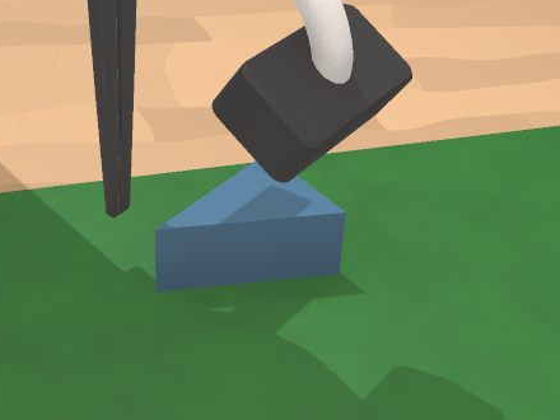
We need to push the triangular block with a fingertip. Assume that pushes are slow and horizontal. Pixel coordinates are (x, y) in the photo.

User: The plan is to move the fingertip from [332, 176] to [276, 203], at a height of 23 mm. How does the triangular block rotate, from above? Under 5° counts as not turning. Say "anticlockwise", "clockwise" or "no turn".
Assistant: no turn
